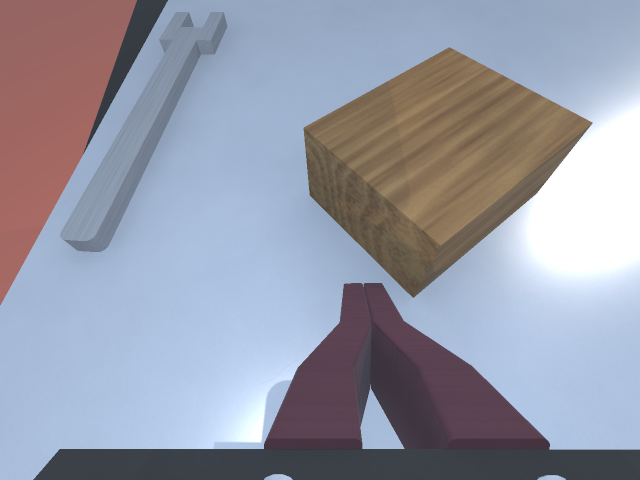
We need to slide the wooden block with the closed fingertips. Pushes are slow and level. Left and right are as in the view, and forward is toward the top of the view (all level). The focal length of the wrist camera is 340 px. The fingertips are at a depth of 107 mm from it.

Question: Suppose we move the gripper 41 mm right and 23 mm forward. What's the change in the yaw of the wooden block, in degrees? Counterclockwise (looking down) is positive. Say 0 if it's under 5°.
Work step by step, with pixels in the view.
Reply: The push goes from (362, 313) to (476, 248).
In the view, it goes mostly right.
The center of mass is at (432, 164). Projected to the push's height, it's at (430, 170).
The push's line passes below the center of mass.
Pushing right, below the center of mass, turns it counterclockwise.
Answer: 26

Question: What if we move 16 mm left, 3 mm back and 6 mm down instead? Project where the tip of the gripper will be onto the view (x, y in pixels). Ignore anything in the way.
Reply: (312, 327)

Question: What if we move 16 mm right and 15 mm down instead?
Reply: (406, 327)

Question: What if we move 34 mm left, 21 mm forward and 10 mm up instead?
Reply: (256, 242)

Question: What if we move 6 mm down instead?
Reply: (362, 319)

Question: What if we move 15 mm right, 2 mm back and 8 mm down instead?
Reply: (406, 325)

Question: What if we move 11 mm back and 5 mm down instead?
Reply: (363, 354)
